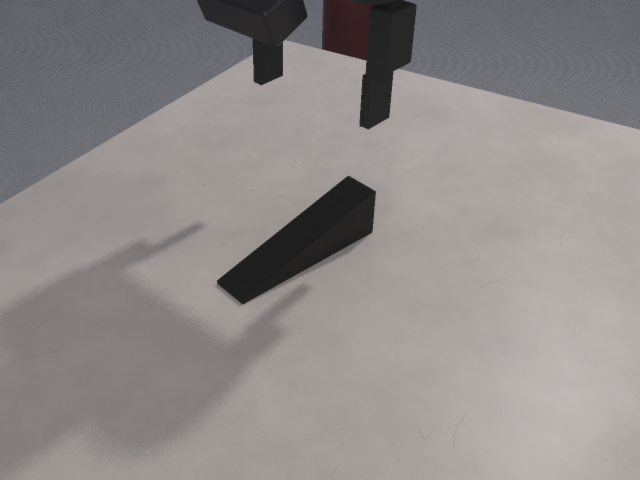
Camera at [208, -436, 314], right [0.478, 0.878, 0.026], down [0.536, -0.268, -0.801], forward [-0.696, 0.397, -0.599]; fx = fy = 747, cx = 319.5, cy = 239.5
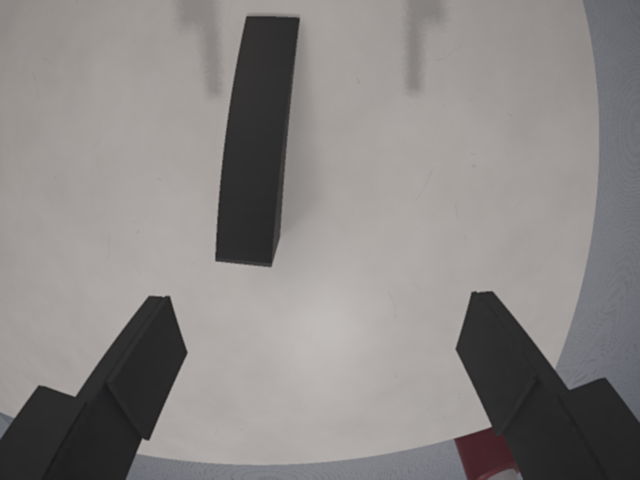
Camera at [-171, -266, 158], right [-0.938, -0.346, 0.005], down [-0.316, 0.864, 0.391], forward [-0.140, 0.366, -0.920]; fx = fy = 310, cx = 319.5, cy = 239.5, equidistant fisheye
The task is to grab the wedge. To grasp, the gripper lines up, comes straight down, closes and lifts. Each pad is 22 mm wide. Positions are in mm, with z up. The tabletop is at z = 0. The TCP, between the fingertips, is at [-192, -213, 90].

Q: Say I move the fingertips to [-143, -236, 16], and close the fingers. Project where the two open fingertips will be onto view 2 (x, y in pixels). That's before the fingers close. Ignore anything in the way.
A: [158, 163] and [331, 153]

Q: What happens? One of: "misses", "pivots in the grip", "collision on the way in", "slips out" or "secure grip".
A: secure grip
